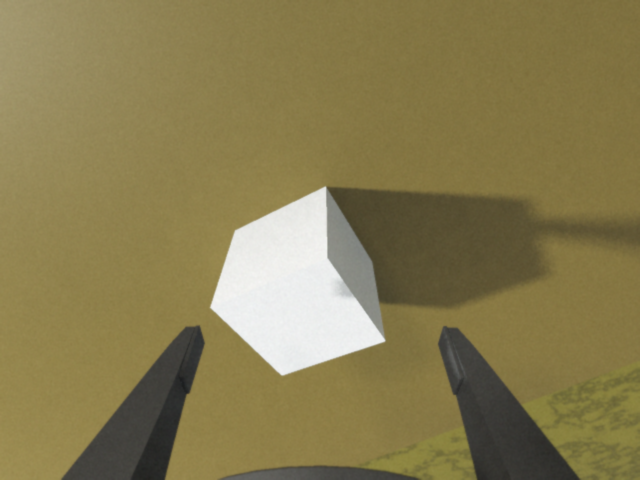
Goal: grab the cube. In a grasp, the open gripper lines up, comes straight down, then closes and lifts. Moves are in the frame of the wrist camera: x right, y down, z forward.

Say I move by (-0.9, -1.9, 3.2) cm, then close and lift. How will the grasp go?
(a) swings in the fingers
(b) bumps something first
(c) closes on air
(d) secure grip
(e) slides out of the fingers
e

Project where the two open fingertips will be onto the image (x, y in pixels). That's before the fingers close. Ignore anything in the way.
(205, 277) and (398, 277)

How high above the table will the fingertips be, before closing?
5.7 cm

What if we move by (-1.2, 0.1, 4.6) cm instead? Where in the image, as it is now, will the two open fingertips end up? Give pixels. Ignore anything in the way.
(208, 314) and (388, 314)

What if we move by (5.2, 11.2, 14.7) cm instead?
(327, 430) and (445, 430)

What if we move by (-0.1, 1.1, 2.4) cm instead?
(218, 344) and (421, 345)
